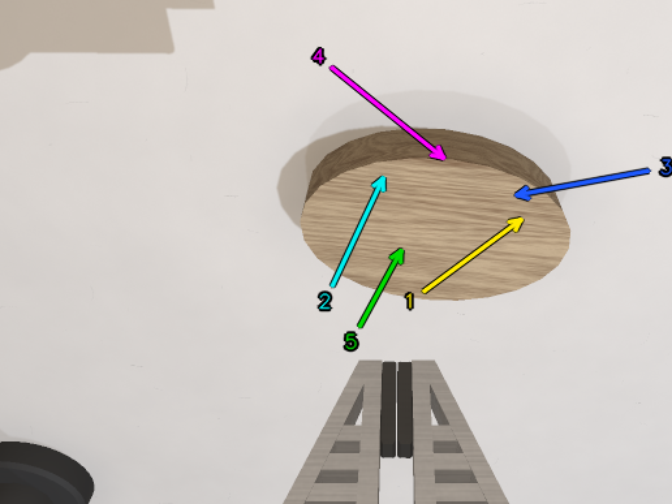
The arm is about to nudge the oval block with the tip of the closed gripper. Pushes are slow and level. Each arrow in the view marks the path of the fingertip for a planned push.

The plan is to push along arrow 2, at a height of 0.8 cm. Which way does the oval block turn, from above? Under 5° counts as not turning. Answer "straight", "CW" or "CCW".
CW
